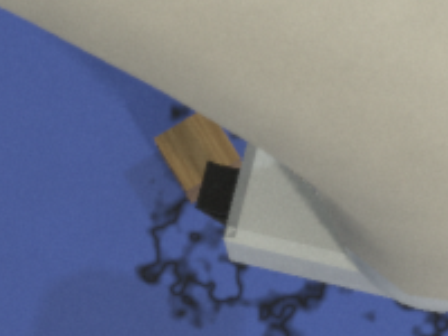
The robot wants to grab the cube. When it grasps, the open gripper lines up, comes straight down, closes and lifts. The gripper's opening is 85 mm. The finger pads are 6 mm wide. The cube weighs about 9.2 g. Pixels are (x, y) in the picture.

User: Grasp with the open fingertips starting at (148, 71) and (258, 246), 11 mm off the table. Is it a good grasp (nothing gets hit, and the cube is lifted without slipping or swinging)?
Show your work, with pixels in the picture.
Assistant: Way in: clear.
The fingers overlap it by 14 mm from their tips.
Width at the pads: 24 mm
Once gripped, the pads press on it head-on.
Weight: about 9.2 g
Center of mass: (199, 155), 1 mm horizontally from the middle of where it's gripped
The pads can hold that.
Answer: Yes.
